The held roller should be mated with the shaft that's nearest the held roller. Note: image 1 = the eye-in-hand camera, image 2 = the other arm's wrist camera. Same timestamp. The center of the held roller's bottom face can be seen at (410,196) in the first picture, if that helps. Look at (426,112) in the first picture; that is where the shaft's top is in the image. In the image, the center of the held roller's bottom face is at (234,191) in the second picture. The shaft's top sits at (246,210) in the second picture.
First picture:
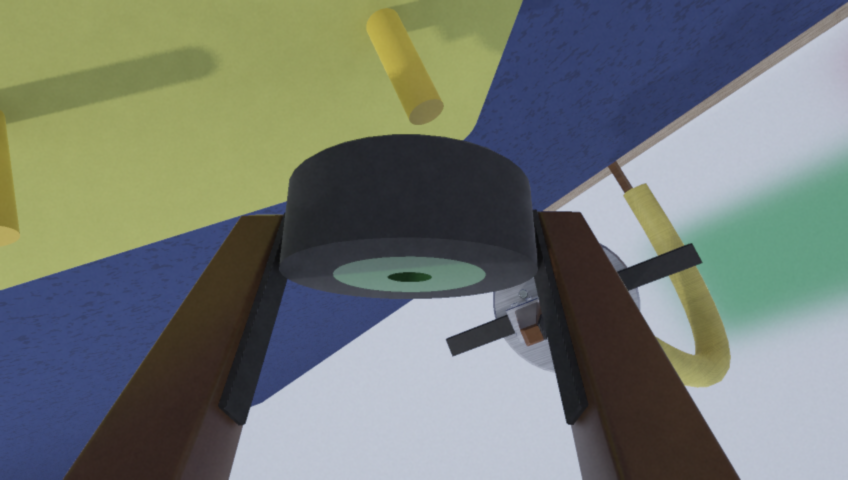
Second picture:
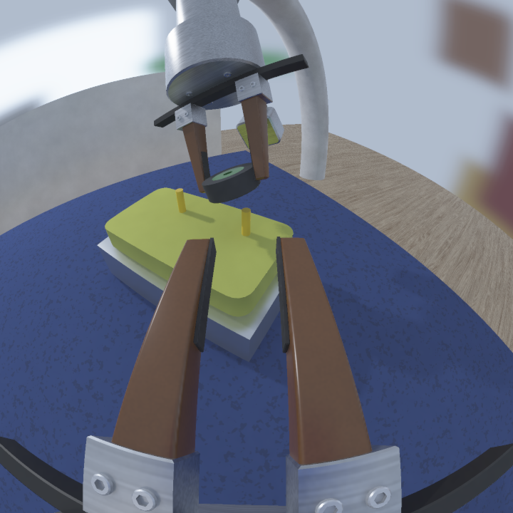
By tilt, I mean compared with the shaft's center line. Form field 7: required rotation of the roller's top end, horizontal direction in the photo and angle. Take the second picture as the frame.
Right, 20°
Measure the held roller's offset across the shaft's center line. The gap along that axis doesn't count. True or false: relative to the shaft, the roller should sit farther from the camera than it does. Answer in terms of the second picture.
False
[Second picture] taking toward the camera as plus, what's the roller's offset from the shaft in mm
-3.4 mm
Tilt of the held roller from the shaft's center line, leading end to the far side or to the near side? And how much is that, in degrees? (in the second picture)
Near side, 11°
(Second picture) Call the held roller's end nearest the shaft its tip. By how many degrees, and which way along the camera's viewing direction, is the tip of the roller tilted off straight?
11° toward the camera
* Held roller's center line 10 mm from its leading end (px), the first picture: (410,255)
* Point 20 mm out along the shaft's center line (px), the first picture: (474,210)
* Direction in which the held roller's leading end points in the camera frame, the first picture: [0.00, -0.95, 0.32]
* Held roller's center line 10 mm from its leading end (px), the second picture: (229,178)
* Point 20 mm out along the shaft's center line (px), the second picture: (246,184)
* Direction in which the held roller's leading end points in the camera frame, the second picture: [0.32, 0.79, 0.52]
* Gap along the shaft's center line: 13.7 mm
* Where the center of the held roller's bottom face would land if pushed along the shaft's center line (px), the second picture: (235,207)
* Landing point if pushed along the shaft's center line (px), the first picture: (380,129)
